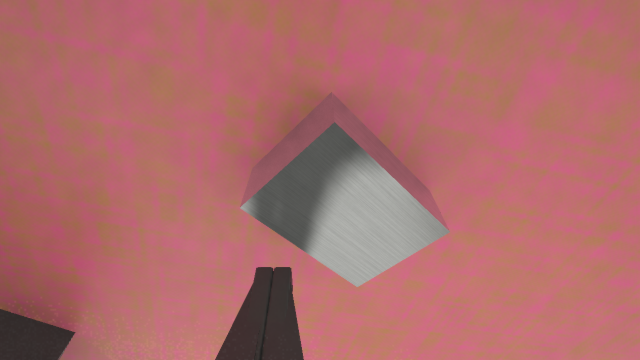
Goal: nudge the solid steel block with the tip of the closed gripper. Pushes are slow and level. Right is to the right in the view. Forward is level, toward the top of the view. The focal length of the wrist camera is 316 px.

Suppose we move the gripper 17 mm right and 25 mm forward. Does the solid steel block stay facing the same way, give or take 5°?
Yes

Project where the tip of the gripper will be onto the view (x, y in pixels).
[326, 224]

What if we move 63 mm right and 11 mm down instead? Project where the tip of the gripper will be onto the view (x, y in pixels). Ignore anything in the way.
[447, 252]
